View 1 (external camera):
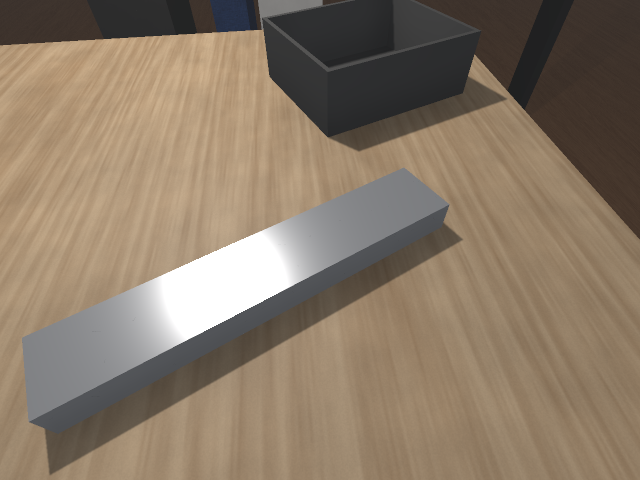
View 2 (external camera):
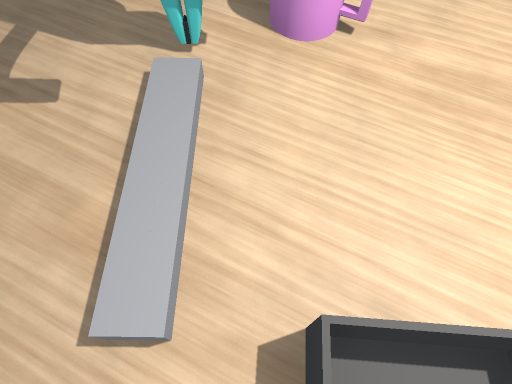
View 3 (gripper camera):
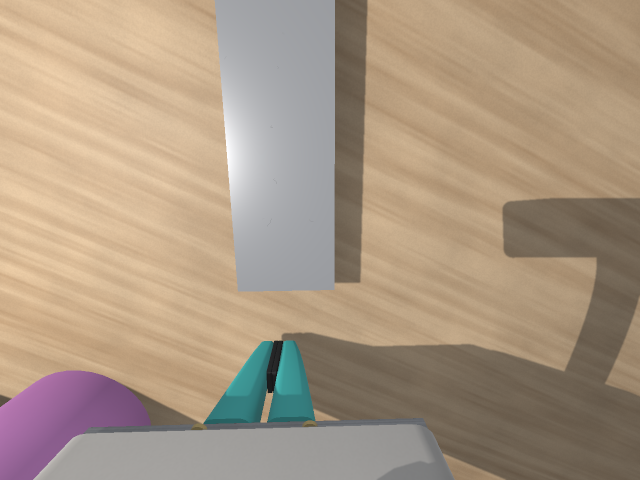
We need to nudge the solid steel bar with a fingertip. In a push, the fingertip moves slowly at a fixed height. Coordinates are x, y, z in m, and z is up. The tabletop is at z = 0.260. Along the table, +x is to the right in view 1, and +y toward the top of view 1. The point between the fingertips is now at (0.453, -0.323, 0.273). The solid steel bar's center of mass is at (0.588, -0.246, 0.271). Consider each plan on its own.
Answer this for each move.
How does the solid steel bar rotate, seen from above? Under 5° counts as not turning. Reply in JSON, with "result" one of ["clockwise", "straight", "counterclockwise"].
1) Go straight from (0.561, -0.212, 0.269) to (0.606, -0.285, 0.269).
{"result": "counterclockwise"}
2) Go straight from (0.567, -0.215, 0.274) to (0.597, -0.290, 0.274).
{"result": "counterclockwise"}
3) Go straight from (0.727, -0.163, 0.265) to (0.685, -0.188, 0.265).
{"result": "straight"}
